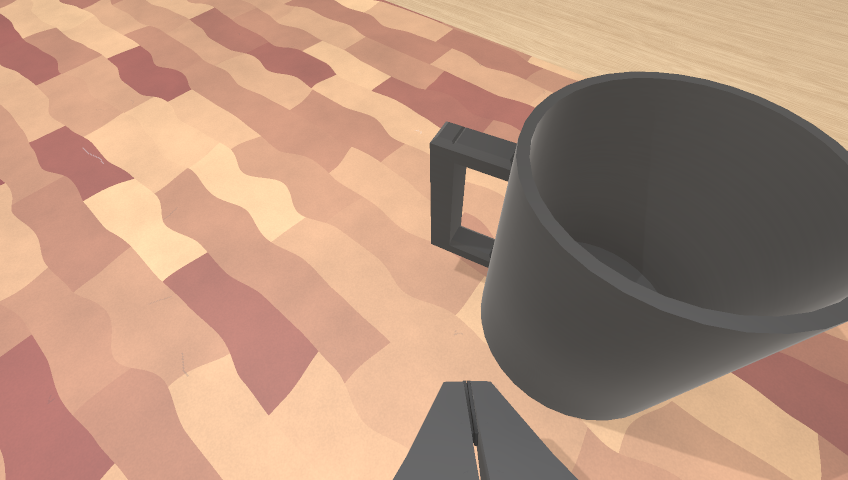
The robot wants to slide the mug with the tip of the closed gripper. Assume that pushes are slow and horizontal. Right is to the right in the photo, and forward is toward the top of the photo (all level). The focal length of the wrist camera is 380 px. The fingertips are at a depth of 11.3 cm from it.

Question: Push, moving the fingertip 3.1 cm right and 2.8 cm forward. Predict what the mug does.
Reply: It slides along with almost no turn.

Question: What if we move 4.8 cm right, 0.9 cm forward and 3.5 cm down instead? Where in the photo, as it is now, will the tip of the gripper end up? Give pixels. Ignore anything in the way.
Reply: [584, 383]

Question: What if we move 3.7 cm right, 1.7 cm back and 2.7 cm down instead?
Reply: [578, 459]

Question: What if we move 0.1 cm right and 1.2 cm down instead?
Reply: [468, 395]

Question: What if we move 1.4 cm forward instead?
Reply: [463, 339]

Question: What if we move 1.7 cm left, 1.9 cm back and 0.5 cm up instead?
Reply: [405, 458]

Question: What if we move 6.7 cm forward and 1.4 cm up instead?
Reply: [457, 185]

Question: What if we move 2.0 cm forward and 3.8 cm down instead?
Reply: [457, 357]
